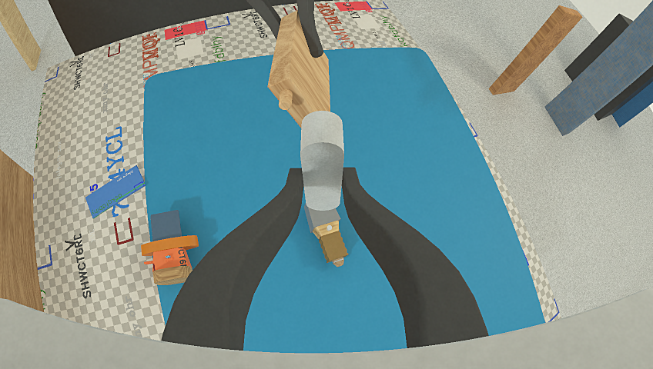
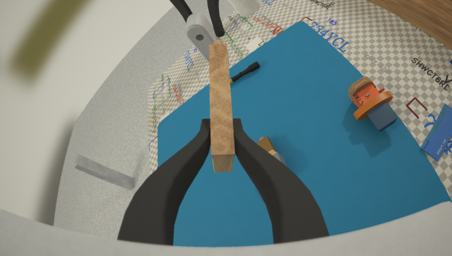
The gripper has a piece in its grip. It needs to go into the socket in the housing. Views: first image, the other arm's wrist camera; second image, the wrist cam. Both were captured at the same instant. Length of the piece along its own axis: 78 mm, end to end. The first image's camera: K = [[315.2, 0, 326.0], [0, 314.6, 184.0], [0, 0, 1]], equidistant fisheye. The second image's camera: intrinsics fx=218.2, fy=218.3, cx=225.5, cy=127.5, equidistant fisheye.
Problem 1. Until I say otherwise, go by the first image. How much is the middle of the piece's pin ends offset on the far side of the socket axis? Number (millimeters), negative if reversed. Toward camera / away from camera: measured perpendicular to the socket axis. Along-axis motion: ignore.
-1
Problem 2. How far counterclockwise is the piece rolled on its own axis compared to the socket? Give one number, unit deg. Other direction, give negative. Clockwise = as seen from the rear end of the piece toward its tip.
-26
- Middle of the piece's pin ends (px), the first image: (300, 126)
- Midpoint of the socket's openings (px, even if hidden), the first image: (320, 149)
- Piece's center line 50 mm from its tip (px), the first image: (304, 62)
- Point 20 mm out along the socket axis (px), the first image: (320, 114)
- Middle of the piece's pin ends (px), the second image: (218, 55)
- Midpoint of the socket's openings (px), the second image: (209, 49)
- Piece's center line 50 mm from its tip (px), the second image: (220, 119)
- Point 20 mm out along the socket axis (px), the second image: (208, 69)
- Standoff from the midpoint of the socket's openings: 12 mm
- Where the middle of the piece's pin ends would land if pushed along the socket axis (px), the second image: (218, 44)
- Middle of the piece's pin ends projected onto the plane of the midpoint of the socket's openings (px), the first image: (300, 147)
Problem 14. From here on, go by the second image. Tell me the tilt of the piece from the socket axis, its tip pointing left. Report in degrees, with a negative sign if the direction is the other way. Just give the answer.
2
